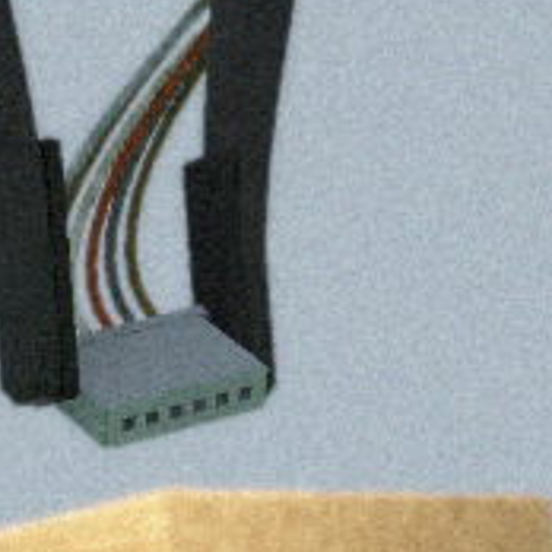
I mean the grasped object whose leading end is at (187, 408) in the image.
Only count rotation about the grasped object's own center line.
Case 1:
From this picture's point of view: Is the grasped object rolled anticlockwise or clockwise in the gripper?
anticlockwise

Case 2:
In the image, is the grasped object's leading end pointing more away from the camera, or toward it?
toward
